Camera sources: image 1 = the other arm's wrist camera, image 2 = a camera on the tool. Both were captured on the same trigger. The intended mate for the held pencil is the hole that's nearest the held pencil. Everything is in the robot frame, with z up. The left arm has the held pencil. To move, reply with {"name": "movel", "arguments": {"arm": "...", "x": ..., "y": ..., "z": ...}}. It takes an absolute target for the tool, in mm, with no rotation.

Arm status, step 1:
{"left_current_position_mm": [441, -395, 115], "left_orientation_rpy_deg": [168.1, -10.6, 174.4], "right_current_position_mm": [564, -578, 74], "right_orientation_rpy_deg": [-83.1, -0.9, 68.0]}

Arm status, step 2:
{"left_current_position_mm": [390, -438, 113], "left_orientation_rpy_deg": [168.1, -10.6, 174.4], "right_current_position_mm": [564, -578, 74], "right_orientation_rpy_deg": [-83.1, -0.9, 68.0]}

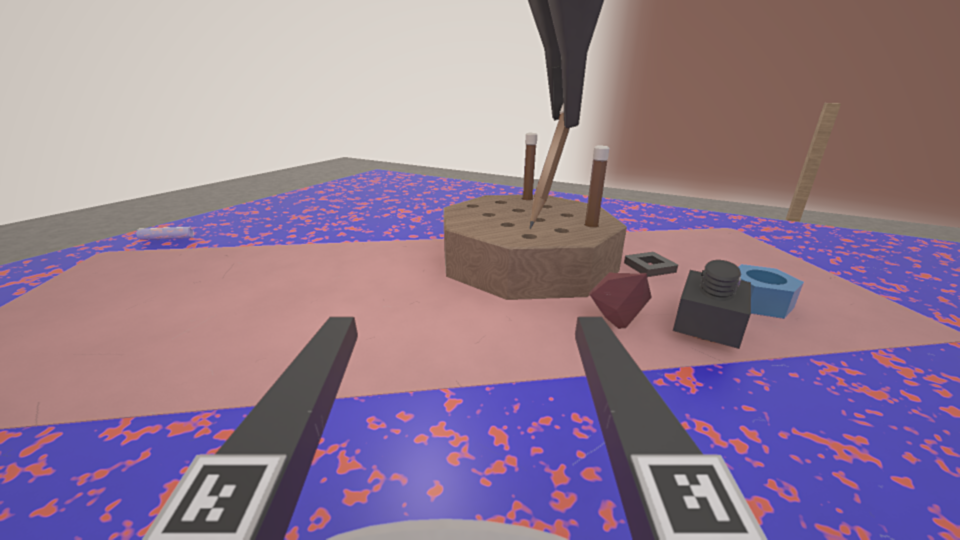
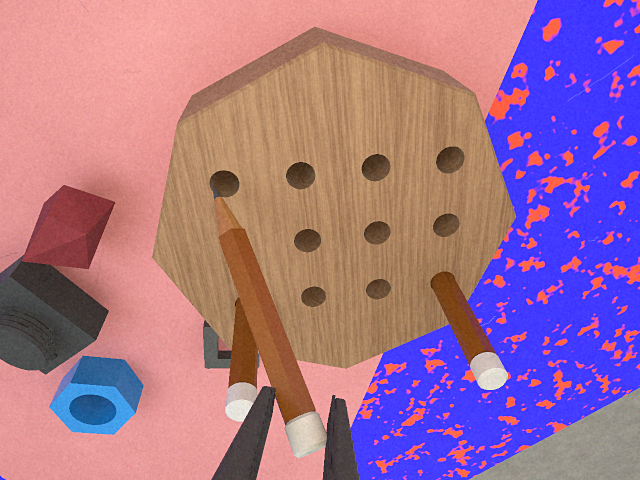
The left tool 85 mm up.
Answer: {"name": "movel", "arguments": {"arm": "left", "x": 390, "y": -438, "z": 198}}
